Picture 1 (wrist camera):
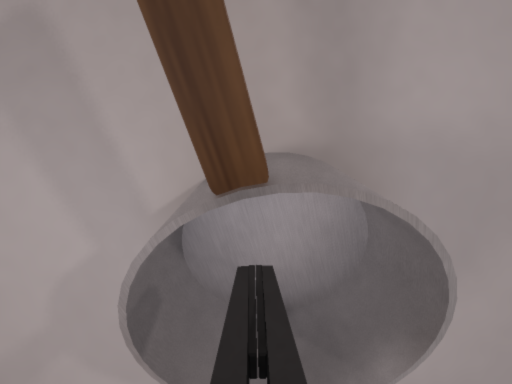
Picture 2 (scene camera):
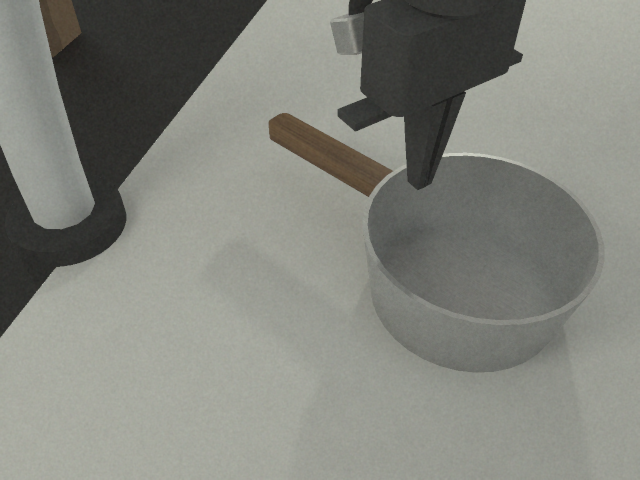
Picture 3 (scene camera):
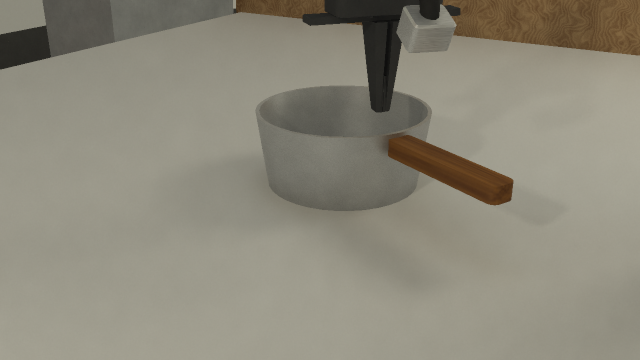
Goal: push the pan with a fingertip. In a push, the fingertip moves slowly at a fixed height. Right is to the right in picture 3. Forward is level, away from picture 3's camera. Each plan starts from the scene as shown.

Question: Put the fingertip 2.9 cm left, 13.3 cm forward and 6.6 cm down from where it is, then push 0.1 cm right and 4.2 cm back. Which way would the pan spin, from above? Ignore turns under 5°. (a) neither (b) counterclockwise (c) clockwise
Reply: a

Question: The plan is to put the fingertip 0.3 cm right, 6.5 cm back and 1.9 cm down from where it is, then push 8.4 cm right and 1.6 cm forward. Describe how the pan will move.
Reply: It slides, and turns counterclockwise by about 25° (seen from above).

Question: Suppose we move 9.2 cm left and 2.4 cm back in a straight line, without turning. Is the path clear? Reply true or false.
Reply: true

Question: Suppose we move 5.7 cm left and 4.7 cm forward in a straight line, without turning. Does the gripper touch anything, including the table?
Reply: No.

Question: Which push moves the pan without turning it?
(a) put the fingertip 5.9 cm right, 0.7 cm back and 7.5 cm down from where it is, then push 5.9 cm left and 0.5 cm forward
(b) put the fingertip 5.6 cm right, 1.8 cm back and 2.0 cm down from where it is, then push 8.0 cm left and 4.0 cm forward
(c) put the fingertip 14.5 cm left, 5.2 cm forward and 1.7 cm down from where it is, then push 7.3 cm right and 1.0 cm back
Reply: (c)
